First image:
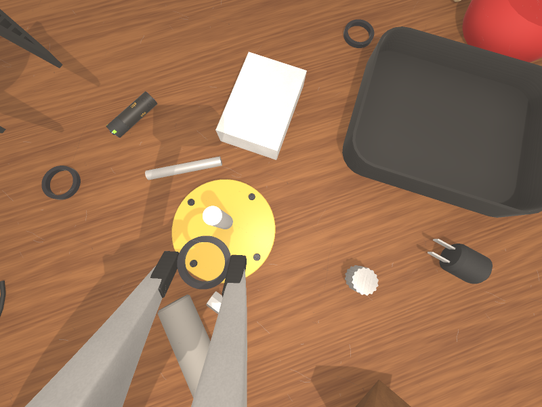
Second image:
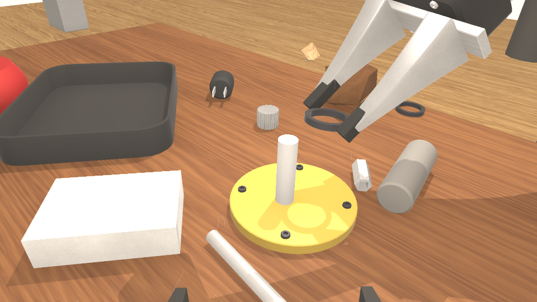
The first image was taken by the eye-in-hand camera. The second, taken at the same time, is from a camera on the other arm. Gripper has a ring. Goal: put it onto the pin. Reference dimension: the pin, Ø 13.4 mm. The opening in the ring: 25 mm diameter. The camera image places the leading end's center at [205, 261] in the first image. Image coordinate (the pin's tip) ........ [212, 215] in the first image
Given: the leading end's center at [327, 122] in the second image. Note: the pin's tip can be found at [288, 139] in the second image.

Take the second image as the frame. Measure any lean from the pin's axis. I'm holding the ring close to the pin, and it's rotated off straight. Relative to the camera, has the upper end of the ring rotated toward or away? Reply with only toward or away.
away
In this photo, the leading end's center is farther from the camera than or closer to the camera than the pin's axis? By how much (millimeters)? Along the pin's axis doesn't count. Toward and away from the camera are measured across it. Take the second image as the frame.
farther, 16.3 mm
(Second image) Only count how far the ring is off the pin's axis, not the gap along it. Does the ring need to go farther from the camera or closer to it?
Closer to the camera, by 16.3 mm.
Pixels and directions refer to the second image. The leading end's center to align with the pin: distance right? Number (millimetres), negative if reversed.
-24.6
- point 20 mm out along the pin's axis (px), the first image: [204, 211]
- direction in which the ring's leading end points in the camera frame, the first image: [-0.08, 0.05, 1.00]
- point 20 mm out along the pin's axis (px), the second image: [290, 111]
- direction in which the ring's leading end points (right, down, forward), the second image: [-0.09, 0.90, 0.44]
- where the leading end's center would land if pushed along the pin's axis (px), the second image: [326, 130]
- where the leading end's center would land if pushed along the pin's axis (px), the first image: [208, 260]
